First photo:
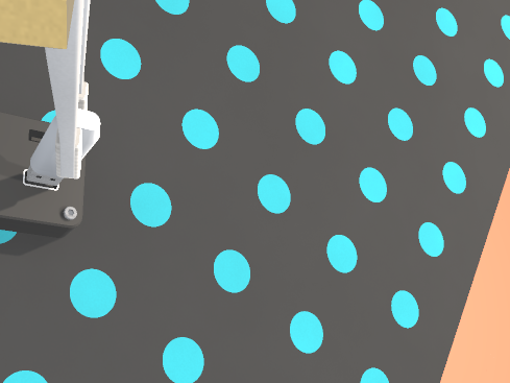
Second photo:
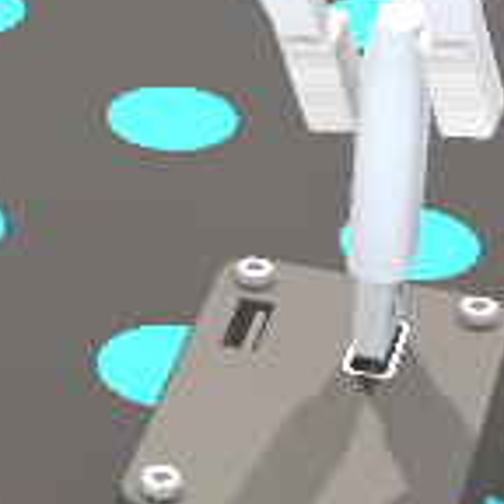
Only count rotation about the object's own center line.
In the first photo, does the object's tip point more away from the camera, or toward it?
Away

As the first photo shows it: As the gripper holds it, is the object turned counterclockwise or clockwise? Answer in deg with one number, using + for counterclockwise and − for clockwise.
7
